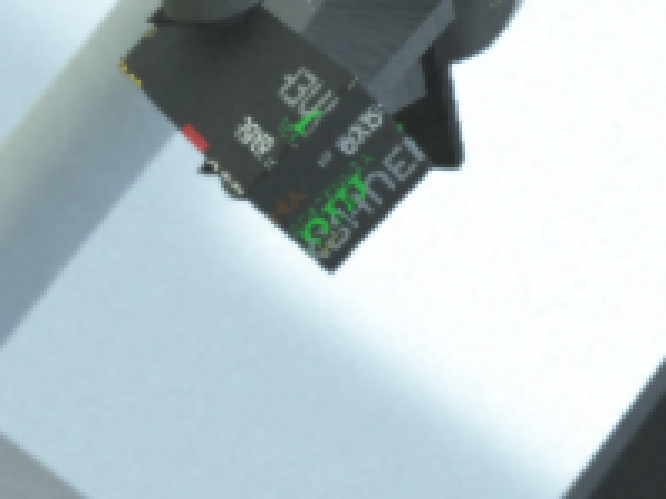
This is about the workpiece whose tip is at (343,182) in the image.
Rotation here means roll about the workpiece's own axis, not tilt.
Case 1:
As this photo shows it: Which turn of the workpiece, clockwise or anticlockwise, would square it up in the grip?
clockwise
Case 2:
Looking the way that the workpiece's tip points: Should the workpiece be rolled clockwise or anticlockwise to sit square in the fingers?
anticlockwise
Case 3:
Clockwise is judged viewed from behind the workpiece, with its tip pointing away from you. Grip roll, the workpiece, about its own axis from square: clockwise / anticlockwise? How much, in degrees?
clockwise, 25°
